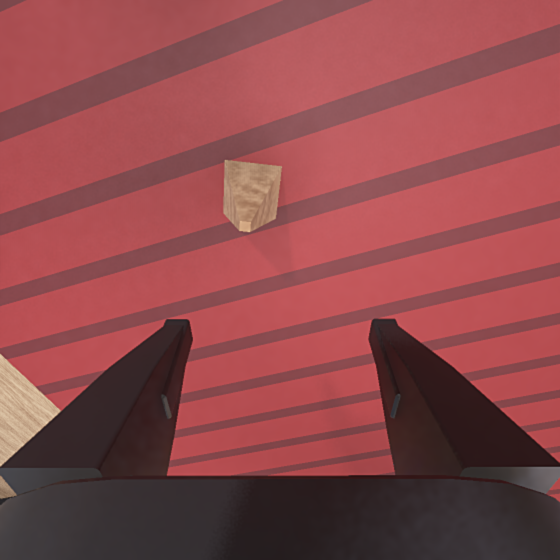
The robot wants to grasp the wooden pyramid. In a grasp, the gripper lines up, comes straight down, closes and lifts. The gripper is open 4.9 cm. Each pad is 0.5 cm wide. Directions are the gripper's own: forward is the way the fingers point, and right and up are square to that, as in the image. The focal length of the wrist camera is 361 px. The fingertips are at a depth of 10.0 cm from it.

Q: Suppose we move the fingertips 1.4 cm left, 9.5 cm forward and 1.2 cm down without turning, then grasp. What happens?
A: It's held firmly, and lifts cleanly.
